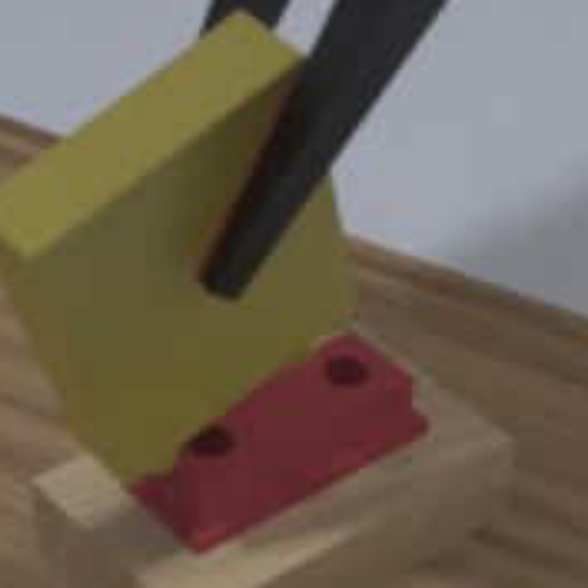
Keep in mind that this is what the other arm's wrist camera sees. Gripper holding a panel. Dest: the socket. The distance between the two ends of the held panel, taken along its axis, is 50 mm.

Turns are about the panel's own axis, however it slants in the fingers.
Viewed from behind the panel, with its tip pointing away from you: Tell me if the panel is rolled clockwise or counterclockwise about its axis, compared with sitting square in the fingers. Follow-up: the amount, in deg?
12.3° counterclockwise
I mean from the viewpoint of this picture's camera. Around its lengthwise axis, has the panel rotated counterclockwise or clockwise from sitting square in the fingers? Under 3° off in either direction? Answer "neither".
Counterclockwise
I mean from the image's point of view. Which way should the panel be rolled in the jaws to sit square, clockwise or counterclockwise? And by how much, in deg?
12.3° clockwise
